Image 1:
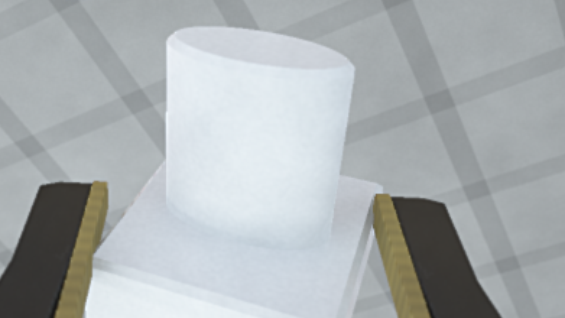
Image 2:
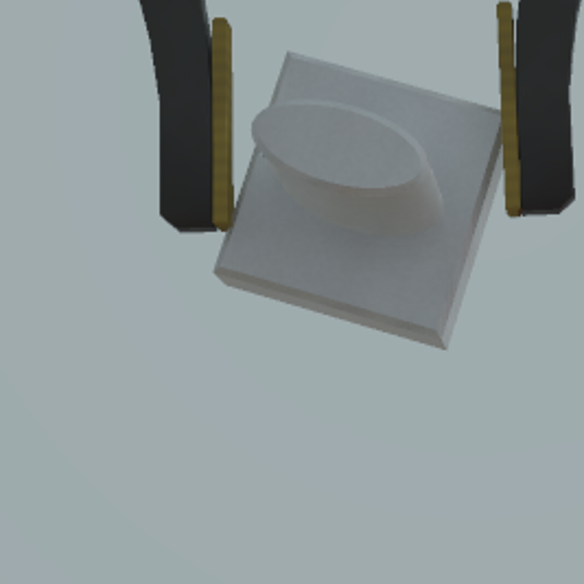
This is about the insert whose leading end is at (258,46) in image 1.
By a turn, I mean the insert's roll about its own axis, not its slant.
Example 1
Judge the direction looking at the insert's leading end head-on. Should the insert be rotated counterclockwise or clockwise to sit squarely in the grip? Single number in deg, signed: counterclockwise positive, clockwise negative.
19.2
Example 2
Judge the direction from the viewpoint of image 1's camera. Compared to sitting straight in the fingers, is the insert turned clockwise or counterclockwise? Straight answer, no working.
clockwise
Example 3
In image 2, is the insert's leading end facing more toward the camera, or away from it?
toward
